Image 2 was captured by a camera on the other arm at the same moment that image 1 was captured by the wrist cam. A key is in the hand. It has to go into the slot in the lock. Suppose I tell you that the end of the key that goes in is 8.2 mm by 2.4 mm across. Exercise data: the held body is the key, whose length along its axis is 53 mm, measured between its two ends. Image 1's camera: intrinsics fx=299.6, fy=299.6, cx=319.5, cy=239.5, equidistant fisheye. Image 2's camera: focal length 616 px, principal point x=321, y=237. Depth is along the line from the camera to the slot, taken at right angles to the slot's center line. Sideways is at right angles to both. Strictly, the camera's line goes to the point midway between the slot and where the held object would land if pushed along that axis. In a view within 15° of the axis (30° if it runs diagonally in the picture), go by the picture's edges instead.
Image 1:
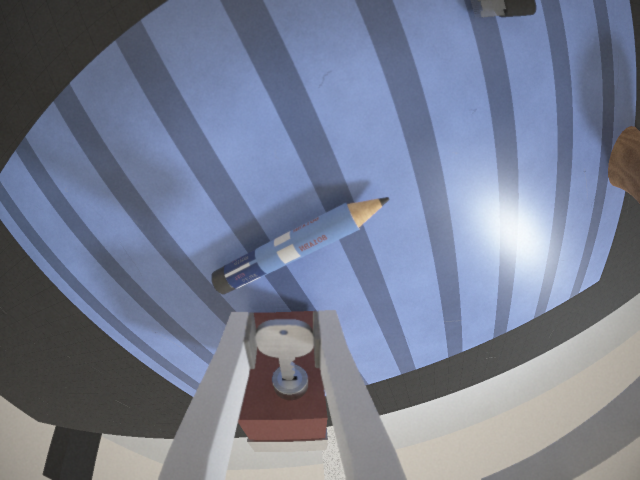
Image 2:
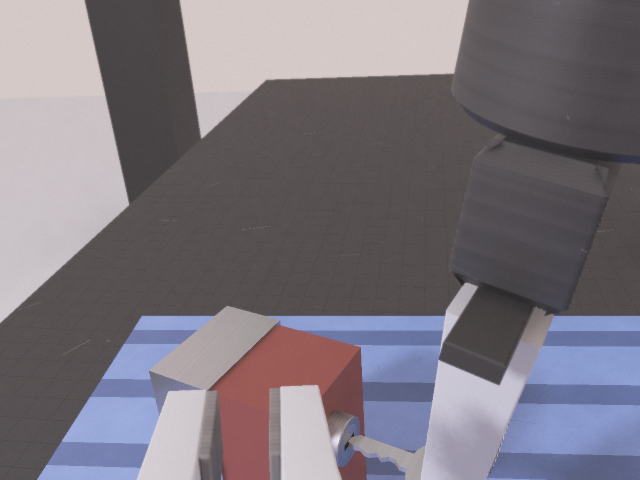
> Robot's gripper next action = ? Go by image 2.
It's lined up and straight, so guide it straight in.
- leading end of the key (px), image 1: x=289, y=378
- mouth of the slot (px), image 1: x=289, y=378
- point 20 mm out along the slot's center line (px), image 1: x=287, y=361
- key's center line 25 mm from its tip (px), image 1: x=286, y=355
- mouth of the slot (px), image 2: x=349, y=441
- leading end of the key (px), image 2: x=349, y=441
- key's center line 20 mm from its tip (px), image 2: x=395, y=458
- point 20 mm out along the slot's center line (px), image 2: x=395, y=457
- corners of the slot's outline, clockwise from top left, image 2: x=353, y=431, x=354, y=437, x=344, y=451, x=344, y=446
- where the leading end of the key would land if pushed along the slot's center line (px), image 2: x=349, y=441
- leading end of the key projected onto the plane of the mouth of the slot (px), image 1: x=289, y=378
